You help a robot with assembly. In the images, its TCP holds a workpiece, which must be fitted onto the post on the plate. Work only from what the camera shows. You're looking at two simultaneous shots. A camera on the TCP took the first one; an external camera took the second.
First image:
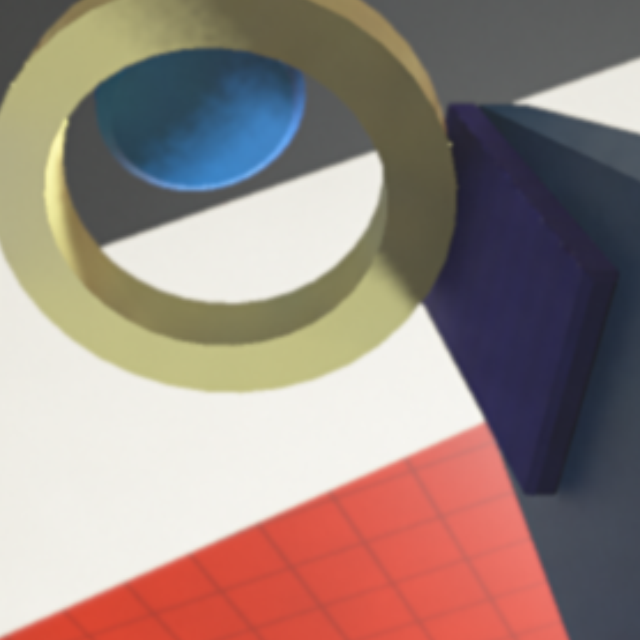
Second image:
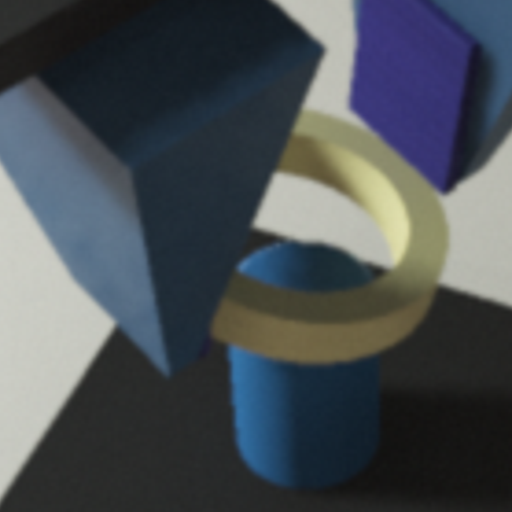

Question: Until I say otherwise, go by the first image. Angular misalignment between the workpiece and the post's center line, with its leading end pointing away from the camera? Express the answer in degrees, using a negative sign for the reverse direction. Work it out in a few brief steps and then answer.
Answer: Leading end at [217, 168]
10 mm back along its center line: [206, 228]
If it were straight, that would be at [234, 244]
The difference has a component of 18.2 px towards the camera
At about 10.25 px/mm, that's 18.2 / 10.25 = 1.8 mm
Its rear end leans asin(1.8 / 10) = 10° that way, so its leading end points away from the camera
So: 10

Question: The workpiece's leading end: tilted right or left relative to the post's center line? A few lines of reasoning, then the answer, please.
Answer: Leading end at [217, 168]
10 mm back along its center line: [206, 228]
If it were straight, that would be at [234, 244]
The difference has a component of 23.7 px left
At about 13.32 px/mm, that's 23.7 / 13.32 = 1.8 mm
Its rear end leans asin(1.8 / 10) = 10° that way, so its leading end points right
So: Right

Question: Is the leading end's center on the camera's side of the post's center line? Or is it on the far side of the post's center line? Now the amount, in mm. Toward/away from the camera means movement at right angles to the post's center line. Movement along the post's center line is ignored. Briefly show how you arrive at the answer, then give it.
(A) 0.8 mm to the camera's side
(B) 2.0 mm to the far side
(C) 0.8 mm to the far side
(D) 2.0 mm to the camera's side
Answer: The first image: leading end at [217, 168], post at [201, 112]
The second image: leading end at [285, 250], post at [302, 289]
Let g be the gap along the axis, d the offset away from the first image's camera, and s the offset to the right in the first image
s ≈ 0.3 mm
In the first image it looks 4.8 mm out along the axis: 0.54 g + 0.84 d = 4.8
In the second image it looks -1.8 mm across the axis (right is positive): -0.81 d - 0.58 s = -1.8
Solving: g = 5.8 mm, d = 2.0 mm
So: B
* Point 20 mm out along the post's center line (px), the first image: [233, 260]
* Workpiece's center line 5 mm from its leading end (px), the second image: [294, 219]
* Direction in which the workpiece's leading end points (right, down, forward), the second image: [-0.20, 0.63, 0.75]
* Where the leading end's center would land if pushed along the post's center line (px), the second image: [286, 283]
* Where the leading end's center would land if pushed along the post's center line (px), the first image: [208, 130]
